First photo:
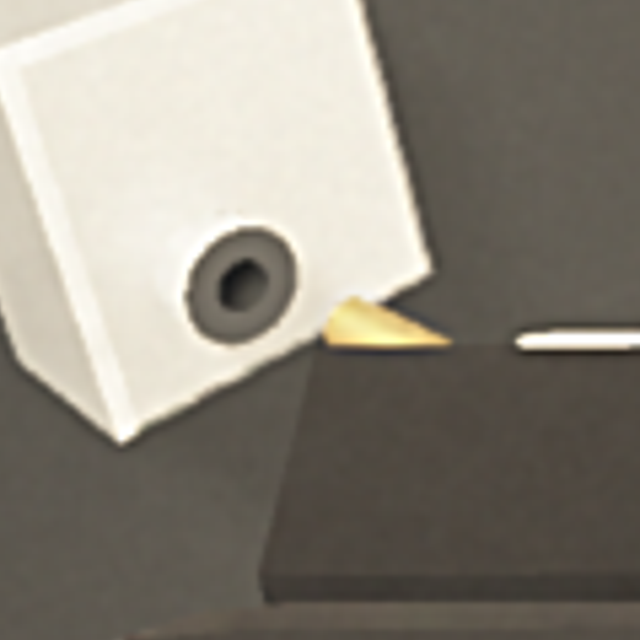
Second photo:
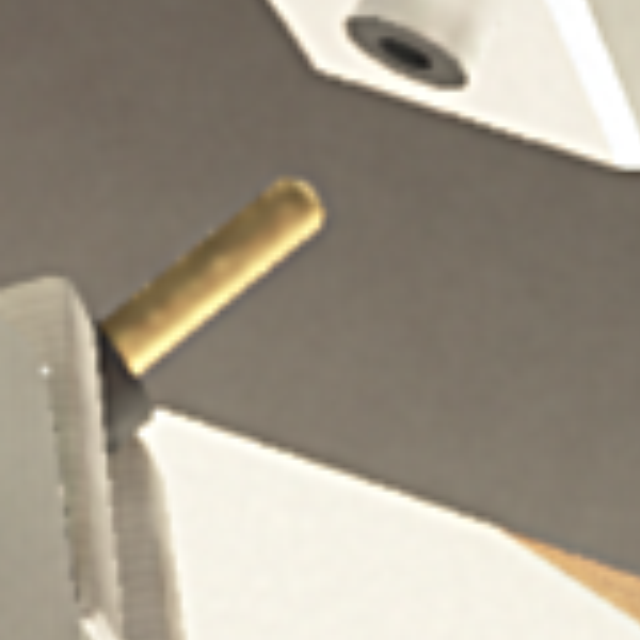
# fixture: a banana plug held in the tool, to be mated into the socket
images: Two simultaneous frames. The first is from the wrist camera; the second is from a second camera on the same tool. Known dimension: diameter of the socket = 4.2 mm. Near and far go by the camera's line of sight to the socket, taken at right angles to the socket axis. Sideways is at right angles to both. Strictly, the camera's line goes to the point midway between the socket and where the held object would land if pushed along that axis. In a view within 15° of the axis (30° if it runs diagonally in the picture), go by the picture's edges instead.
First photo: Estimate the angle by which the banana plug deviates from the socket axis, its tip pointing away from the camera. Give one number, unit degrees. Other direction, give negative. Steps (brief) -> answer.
If it were straight, the banana plug would be seen about 35° from end-on
It's seen about 57° from end-on
Its back end leans 57 - 35 = 22° away from the camera, so its tip points toward the camera
Answer: -22
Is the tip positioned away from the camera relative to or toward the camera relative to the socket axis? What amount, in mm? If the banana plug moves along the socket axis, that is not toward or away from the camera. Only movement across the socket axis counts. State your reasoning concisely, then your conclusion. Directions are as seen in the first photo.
The first photo: tip at (339, 318), socket at (242, 285)
The second photo: tip at (306, 196), socket at (405, 53)
Let g be the gap along the axis, d the offset away from the first photo's camera, and s the offset downward in the first photo
s ≈ -1.3 mm
In the first photo it looks 7.0 mm out along the axis: 0.53 g + 0.85 d + 0.01 s = 7.0
In the second photo it looks 11.7 mm out along the axis: 0.94 g - 0.14 d - 0.32 s = 11.7
Solving: g = 12.1 mm, d = 0.7 mm
Answer: away, 0.7 mm
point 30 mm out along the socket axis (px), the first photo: (465, 411)
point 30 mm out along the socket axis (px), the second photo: (197, 435)
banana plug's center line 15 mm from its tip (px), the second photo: (139, 329)
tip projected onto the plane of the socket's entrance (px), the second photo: (387, 49)
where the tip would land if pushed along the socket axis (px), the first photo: (259, 274)
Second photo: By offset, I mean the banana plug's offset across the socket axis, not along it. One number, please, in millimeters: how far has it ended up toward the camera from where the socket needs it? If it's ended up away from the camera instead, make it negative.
-0.9 mm
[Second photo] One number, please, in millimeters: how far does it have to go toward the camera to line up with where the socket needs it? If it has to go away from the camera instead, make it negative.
+0.9 mm
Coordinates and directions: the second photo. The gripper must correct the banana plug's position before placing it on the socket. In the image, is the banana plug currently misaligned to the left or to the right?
To the left
